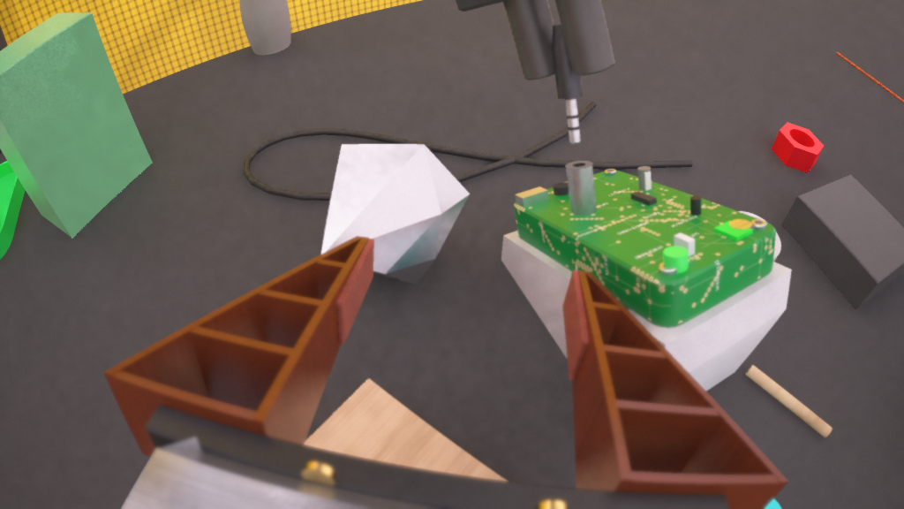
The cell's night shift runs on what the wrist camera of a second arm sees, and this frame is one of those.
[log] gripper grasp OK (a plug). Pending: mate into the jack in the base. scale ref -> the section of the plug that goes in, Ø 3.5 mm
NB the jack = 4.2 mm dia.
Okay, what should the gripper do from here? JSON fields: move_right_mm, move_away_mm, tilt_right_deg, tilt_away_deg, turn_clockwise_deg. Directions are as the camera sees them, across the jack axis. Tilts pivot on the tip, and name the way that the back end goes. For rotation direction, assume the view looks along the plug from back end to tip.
{"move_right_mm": 0.4, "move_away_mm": -0.3, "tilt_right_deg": -1, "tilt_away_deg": -2, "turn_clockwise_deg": 0}

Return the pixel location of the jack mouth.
(579, 164)

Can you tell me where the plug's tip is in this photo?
(575, 142)

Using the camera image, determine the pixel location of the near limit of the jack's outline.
(579, 166)

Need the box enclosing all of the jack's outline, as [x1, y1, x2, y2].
[572, 162, 585, 167]

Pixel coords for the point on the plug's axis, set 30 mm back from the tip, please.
(563, 43)

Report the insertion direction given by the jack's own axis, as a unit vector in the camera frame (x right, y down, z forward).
[0.18, 0.89, 0.41]

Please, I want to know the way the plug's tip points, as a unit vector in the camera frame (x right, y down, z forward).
[0.16, 0.91, 0.39]

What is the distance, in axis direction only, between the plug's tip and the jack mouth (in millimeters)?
6.9 mm

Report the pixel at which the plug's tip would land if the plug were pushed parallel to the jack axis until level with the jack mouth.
(577, 164)

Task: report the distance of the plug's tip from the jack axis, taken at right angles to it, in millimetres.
0.5 mm
